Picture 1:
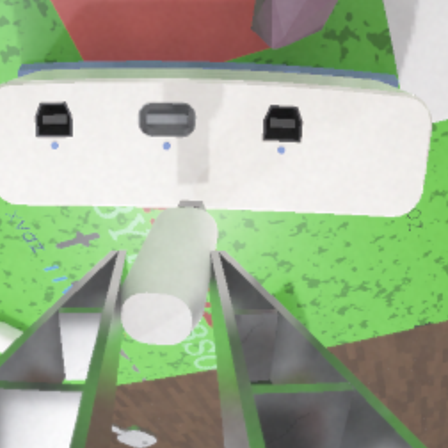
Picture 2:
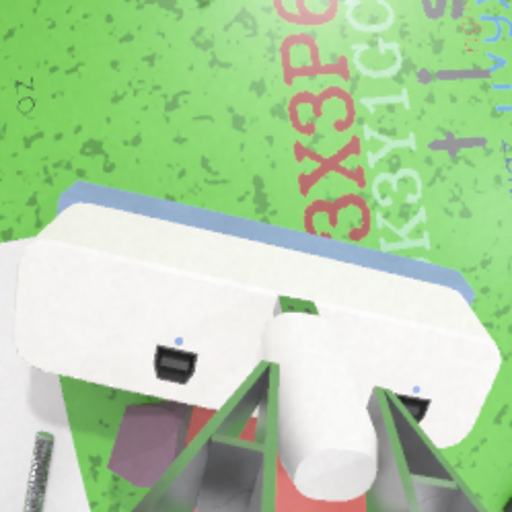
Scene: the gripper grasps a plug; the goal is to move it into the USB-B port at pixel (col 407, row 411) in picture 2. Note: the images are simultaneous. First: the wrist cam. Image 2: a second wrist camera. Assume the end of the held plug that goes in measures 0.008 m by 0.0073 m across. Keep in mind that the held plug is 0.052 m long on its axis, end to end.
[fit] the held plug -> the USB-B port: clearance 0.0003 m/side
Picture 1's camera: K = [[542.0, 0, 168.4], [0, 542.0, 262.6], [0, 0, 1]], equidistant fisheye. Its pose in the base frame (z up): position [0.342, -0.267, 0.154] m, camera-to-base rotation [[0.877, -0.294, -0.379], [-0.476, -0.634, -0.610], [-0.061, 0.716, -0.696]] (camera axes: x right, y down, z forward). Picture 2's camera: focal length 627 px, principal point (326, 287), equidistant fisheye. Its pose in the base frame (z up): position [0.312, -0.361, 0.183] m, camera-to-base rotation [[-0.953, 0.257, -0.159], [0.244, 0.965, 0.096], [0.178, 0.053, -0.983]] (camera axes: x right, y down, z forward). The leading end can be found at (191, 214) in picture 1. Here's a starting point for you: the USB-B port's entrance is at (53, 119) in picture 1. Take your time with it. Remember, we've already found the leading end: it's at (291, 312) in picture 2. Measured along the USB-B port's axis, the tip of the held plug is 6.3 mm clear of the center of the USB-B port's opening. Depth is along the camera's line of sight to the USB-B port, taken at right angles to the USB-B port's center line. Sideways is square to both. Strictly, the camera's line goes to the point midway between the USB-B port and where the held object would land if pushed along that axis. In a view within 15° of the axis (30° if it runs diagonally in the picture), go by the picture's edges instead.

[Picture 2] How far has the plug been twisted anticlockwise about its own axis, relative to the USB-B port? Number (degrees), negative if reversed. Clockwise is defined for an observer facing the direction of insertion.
0
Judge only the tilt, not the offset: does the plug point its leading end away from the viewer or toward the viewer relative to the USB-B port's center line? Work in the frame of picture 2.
Toward
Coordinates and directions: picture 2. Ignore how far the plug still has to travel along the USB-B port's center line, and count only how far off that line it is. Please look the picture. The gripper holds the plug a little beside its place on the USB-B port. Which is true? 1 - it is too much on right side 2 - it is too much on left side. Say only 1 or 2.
2
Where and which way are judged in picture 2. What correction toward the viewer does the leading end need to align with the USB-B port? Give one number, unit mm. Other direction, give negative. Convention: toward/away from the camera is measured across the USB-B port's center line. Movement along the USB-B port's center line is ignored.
-37.2
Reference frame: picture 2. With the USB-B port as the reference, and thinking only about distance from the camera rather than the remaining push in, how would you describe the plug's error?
Closer to the camera than the target
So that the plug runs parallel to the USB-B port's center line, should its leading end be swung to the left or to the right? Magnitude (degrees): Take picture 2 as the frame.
Right, 4 degrees
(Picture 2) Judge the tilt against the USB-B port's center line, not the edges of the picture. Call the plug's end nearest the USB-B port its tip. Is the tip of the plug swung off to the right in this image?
No.
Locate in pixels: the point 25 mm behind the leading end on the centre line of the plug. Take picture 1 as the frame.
(178, 254)
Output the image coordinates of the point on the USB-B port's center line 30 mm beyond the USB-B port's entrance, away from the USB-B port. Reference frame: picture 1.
(15, 146)
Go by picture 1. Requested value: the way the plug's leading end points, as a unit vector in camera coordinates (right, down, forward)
[0.15, -0.42, 0.90]
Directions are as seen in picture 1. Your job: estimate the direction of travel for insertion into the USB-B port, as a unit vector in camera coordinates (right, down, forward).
[0.06, -0.43, 0.90]
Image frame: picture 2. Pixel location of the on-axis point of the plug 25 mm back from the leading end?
(308, 375)
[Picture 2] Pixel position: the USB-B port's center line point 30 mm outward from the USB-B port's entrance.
(435, 490)
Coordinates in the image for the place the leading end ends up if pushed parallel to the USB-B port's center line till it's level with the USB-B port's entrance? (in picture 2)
(290, 300)
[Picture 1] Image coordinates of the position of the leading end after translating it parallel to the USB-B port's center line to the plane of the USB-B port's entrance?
(191, 205)
